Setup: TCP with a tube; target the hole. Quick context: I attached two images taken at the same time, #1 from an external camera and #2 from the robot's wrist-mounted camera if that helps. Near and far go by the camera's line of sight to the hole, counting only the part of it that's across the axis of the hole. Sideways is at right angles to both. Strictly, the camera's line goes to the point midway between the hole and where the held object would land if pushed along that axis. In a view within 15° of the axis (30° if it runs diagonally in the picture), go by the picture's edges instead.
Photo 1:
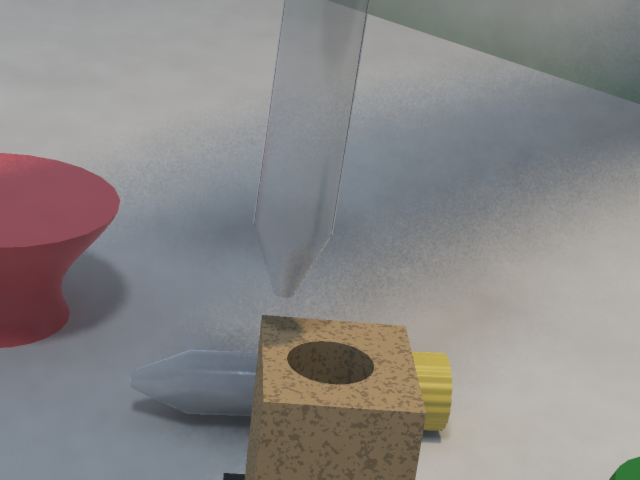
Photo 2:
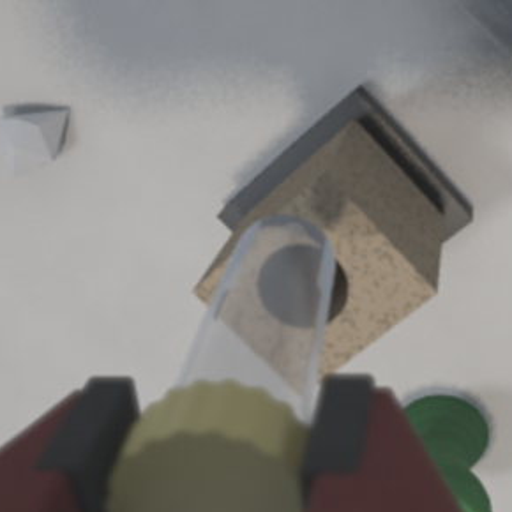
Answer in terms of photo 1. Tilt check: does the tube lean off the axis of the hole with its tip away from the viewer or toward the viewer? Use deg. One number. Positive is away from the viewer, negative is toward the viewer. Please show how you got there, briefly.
Tip at [283, 293]
50 mm back along its center line: [312, 95]
If it were straight, that would be at [304, 98]
The difference has a component of 4.9 px away from the viewer
At about 1.28 px/mm, that's 4.9 / 1.28 = 3.8 mm
Its rear end leans asin(3.8 / 50) = 4° that way, so its tip points toward the viewer
Answer: -4
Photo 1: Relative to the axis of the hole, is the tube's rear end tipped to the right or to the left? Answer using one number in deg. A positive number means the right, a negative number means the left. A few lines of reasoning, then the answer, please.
Tip at [283, 293]
50 mm back along its center line: [312, 95]
If it were straight, that would be at [304, 98]
The difference has a component of 7.0 px to the right
At about 4.33 px/mm, that's 7.0 / 4.33 = 1.6 mm
Its rear end leans asin(1.6 / 50) = 2° that way, so its tip points to the left
Answer: 2
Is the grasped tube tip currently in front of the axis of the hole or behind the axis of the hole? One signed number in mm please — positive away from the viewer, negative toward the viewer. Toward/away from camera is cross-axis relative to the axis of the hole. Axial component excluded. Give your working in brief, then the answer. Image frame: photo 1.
Photo 1: tip at [283, 293], hole at [330, 362]
Photo 2: tip at [293, 233], hole at [302, 287]
Let g be the gap along the axis, d the offset away from photo 1's camera, and s the offset to the right in photo 1
s ≈ -13.4 mm
In photo 1 it looks 15.0 mm out along the axis: 0.88 g + 0.48 d + 0.01 s = 15.0
In photo 2 it looks -9.6 mm out along the axis: 0.44 g - 0.78 d + 0.45 s = -9.6
Solving: g = 11.2 mm, d = 10.9 mm
Answer: 10.9
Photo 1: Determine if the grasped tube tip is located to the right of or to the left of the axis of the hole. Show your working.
Tip at [283, 293], hole at [330, 362]
Gap along the axis ≈ 11.3 mm
Pushed straight in, it lands at [278, 334]
Its miss has a component of 54.9 px to the left
Scale that way ≈ 4.1 px/mm
Offset = 54.9 / 4.1 = 13.4 mm
Answer: Left
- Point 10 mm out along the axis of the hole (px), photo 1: [335, 325]
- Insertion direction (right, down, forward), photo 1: [-0.11, 0.92, 0.39]
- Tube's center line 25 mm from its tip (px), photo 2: [279, 278]
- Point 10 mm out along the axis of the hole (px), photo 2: [294, 305]
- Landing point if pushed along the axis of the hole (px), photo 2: [303, 215]
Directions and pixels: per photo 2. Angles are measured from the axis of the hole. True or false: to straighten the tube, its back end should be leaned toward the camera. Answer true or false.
false
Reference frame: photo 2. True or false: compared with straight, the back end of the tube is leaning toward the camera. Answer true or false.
true
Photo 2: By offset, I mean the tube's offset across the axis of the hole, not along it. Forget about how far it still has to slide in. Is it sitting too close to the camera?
Yes
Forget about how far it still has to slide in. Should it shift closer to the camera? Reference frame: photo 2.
No
